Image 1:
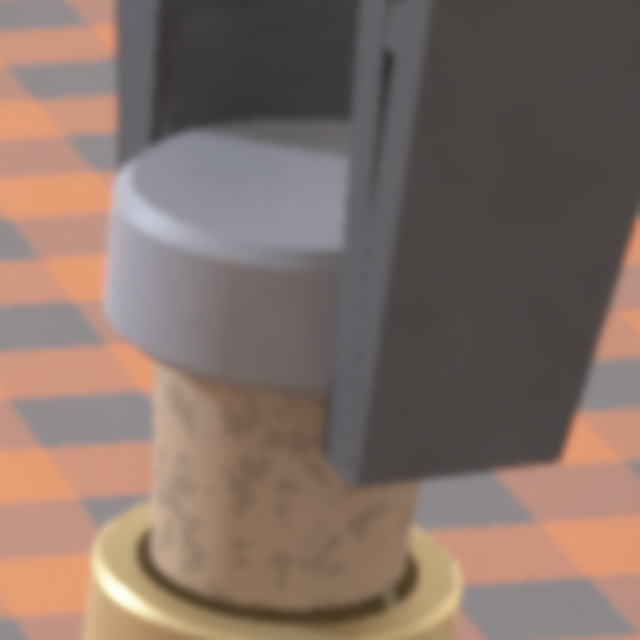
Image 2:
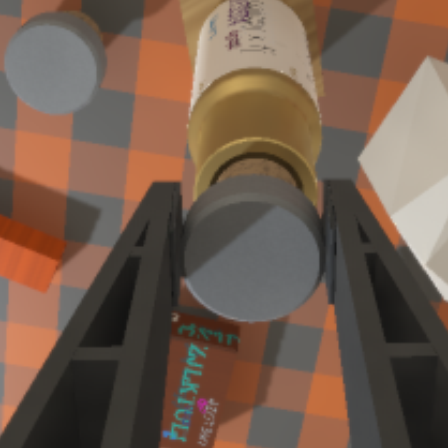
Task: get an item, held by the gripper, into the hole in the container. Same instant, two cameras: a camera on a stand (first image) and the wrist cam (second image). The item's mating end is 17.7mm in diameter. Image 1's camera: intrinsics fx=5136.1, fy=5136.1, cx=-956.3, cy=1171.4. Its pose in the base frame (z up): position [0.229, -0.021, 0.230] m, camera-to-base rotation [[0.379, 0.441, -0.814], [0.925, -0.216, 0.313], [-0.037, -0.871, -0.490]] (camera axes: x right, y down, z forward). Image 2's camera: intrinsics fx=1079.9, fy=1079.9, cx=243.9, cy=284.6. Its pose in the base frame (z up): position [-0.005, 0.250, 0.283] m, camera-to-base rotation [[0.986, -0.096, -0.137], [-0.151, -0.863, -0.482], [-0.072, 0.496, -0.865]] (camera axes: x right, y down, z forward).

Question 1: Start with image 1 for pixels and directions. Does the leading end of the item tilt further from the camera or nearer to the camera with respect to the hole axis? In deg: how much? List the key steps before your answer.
If it were straight, the item would be seen about 64° from end-on
It's seen about 66° from end-on
Its tail end leans 66 - 64 = 2° further from the camera, so its leading end points nearer to the camera
So: 2° nearer
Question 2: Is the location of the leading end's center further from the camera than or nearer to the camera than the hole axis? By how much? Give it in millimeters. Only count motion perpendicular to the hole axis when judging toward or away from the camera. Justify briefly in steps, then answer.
Image 1: leading end at (277, 555), hole at (276, 562)
Image 2: leading end at (256, 197), hole at (256, 196)
Let g be the gap along the axis, d the offset away from image 1's camera, and s the offset to the right in image 1
s ≈ 0.0 mm
In image 1 it looks 0.4 mm out along the axis: 0.9 g + 0.43 d = 0.4
In image 2 it looks 0.0 mm across the axis (right is positive): -0.87 d + 0.5 s = 0.0
Solving: g = 0.4 mm, d = 0.0 mm
So: 0.0 mm
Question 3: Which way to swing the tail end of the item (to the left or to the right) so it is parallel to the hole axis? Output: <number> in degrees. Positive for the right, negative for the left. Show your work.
Leading end at (277, 555)
20 mm back along its center line: (307, 263)
If it were straight, that would be at (316, 267)
The difference has a component of 9.4 px to the left
At about 16.35 px/mm, that's 9.4 / 16.35 = 0.6 mm
Its tail end leans asin(0.6 / 20) = 2° that way, so its leading end points to the right
So: 2
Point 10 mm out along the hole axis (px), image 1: (295, 420)
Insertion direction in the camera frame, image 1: [0.01, 0.84, 0.55]
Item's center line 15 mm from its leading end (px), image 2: (253, 234)
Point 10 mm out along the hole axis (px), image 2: (256, 219)
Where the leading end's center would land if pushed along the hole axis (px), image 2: (256, 196)
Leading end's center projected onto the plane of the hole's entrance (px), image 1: (276, 562)
